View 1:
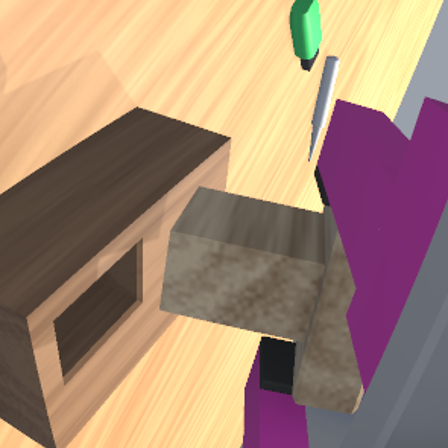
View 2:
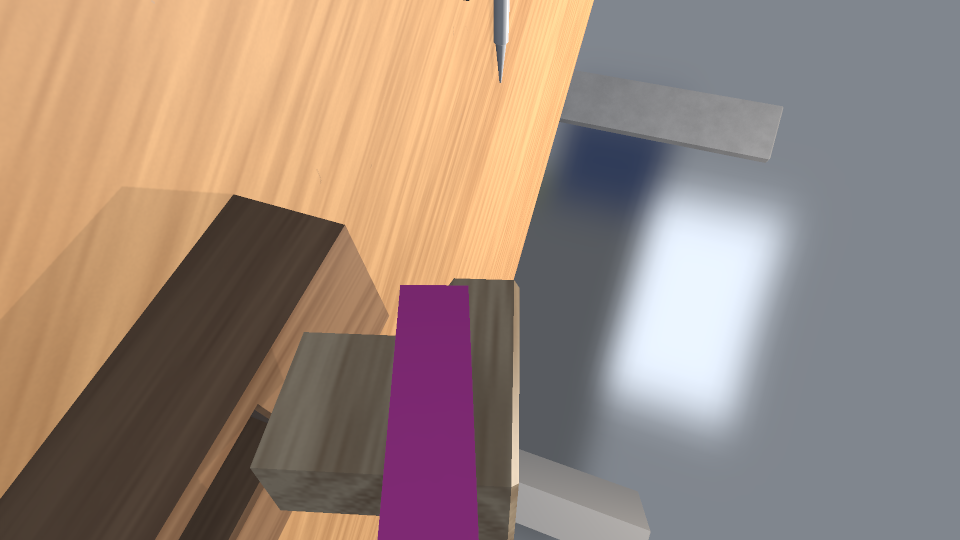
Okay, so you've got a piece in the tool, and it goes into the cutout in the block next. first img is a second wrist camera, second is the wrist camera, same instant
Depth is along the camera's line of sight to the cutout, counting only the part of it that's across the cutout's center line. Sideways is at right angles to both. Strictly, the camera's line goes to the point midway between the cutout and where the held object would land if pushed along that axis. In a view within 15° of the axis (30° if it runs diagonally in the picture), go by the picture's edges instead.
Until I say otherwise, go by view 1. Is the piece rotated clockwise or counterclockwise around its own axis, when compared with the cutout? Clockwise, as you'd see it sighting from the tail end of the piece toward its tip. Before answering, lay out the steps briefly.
Across its tip, its midline runs from x=174, y=279 to x=186, y=205
Matched to the cutout, that would run from x=177, y=273 to x=183, y=210
So it's rolled about 15° clockwise
Final answer: clockwise
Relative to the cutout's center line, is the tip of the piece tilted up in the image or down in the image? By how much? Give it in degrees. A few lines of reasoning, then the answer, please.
Tip at x=180, y=243
30 mm back along its center line: x=326, y=275
If it were straight, that would be at x=318, y=300
The difference has a component of 29.4 px up in the image
At about 5.13 px/mm, that's 29.4 / 5.13 = 5.7 mm
Its tail end leans asin(5.7 / 30) = 11° that way, so its tip points down in the image
Final answer: down, 11°
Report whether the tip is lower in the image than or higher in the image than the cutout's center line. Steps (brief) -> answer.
Tip at x=180, y=243, cutout at x=103, y=310
Gap along the axis ≈ 9.3 mm
Pushed straight in, it lands at x=142, y=227
Its miss has a component of 91.9 px up in the image
Scale that way ≈ 4.86 px/mm
Offset = 91.9 / 4.86 = 18.9 mm
Final answer: higher
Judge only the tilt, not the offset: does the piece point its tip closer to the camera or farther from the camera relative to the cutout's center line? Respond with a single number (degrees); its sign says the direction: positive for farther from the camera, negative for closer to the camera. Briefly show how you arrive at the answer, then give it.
If it were straight, the piece would be seen about 68° from end-on
It's seen about 82° from end-on
Its tail end leans 82 - 68 = 14° farther from the camera, so its tip points closer to the camera
Final answer: -14
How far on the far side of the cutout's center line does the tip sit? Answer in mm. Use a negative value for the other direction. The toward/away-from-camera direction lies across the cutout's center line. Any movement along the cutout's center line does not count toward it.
+0.6
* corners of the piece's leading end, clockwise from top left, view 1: x=198, y=186, x=187, y=253, x=159, y=310, x=170, y=230
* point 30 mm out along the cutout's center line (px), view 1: x=233, y=373
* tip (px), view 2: x=292, y=417
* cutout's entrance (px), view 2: x=237, y=489
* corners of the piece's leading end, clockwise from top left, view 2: x=303, y=332, x=323, y=381, x=280, y=510, x=249, y=467
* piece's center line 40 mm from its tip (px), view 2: x=511, y=427
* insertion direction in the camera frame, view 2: [-0.94, -0.26, 0.23]
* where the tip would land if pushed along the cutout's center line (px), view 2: x=250, y=401
